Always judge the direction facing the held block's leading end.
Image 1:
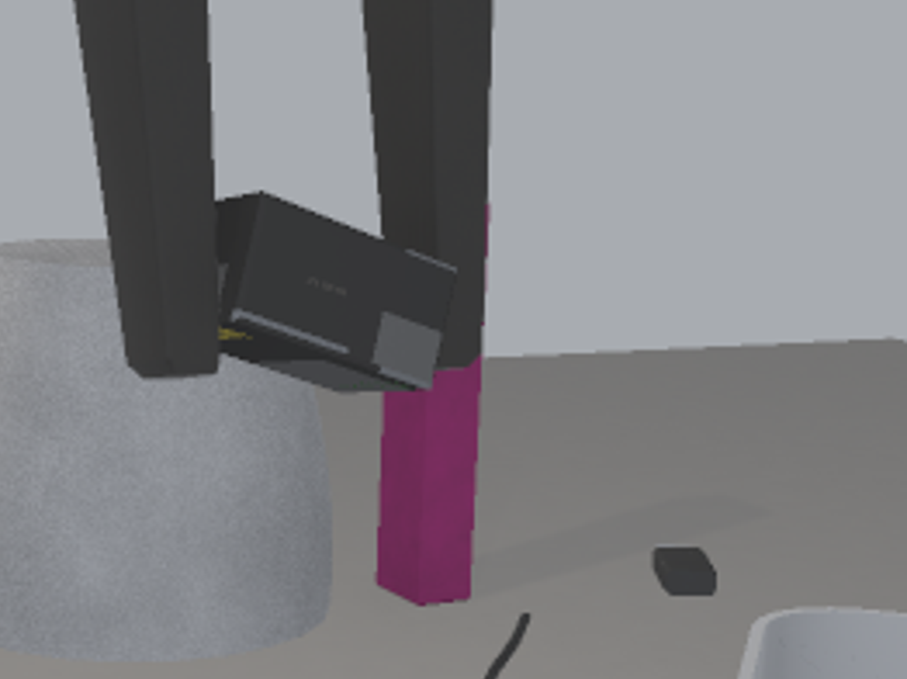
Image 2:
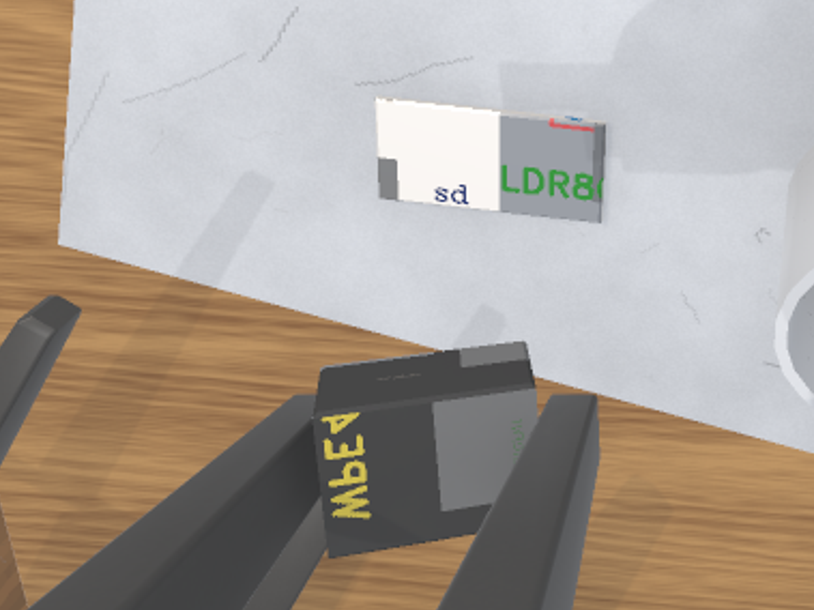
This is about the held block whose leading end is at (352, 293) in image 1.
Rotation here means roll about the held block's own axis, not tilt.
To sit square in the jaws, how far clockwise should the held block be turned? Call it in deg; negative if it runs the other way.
-17

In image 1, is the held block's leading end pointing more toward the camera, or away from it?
Toward
